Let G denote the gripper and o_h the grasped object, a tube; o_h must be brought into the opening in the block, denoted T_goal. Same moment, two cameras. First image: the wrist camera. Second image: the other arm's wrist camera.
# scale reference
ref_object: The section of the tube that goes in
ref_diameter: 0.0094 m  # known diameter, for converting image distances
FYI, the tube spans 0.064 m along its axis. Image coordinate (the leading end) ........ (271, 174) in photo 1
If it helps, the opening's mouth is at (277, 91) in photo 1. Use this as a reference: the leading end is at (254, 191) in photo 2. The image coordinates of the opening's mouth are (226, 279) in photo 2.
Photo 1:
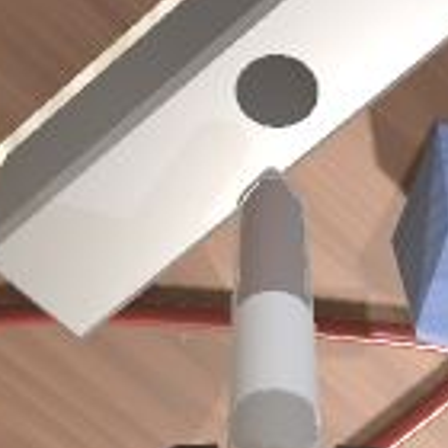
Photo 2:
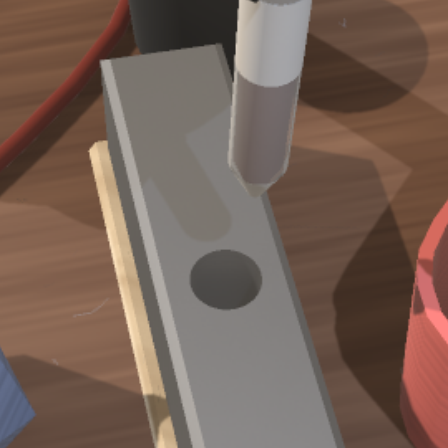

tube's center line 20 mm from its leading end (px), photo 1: (272, 264)
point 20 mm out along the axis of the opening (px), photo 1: (273, 164)
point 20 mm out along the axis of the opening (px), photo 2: (228, 213)
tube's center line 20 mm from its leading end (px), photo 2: (263, 113)
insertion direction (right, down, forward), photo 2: [-0.06, 0.51, 0.86]
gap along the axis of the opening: 29.2 mm
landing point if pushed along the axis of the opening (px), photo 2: (248, 290)
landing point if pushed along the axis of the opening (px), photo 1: (276, 65)
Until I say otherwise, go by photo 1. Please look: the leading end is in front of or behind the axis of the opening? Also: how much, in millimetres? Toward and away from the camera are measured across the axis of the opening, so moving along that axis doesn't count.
4.6 mm in front
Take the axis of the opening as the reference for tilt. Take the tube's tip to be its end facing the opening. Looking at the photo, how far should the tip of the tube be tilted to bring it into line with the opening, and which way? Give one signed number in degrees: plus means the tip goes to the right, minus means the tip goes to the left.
2°
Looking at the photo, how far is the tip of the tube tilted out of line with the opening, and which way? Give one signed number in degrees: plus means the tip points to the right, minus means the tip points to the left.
-2°
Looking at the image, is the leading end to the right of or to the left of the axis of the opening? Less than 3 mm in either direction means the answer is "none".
none
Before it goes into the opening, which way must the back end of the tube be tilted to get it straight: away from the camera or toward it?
The back end must be tilted 2° away from the camera.
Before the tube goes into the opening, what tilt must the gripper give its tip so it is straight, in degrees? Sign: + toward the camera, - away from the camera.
+2°
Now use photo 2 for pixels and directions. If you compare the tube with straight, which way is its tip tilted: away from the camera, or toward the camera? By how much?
Away from the camera, 3 degrees
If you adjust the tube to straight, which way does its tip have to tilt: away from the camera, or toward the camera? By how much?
Toward the camera, 3 degrees
